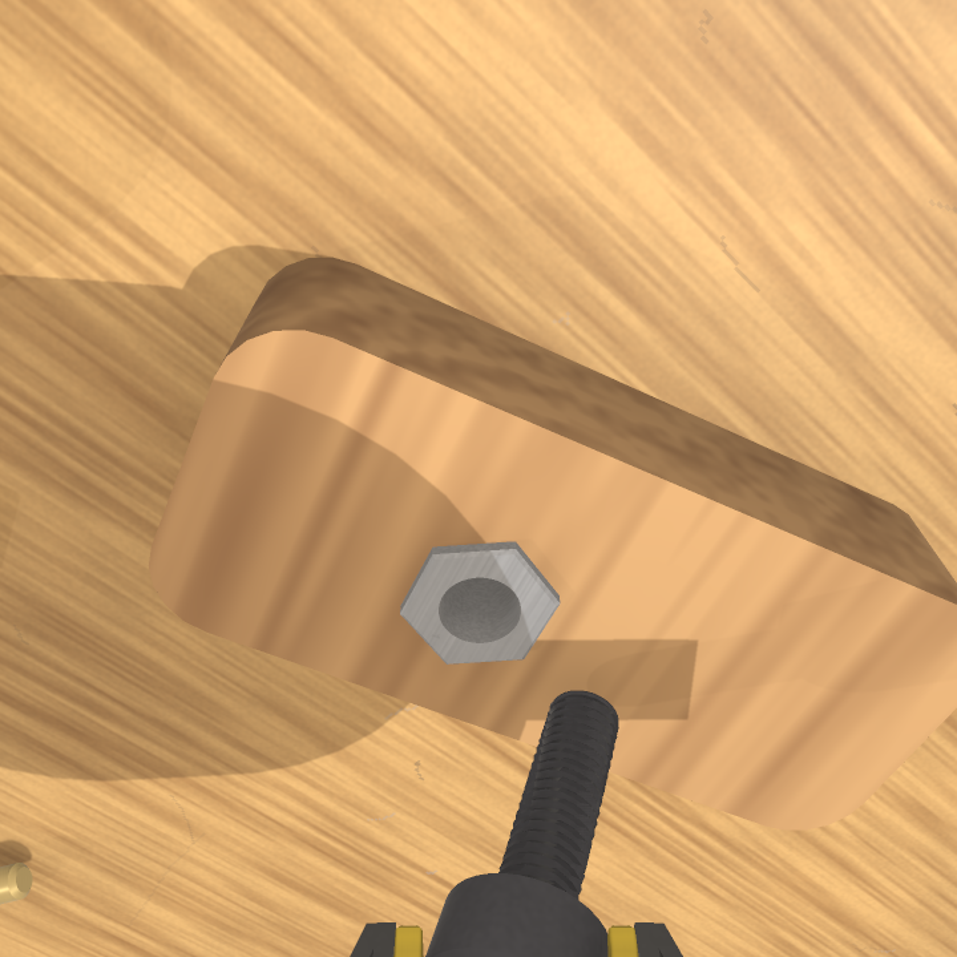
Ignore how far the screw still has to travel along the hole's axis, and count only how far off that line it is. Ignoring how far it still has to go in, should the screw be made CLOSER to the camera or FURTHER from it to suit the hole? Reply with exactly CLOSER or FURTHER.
CLOSER
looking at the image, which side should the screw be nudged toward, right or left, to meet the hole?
left
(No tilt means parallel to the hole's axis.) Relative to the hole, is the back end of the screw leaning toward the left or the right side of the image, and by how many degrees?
Toward the left side, 16 degrees
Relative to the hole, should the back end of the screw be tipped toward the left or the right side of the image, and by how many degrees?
Toward the right side, 16 degrees
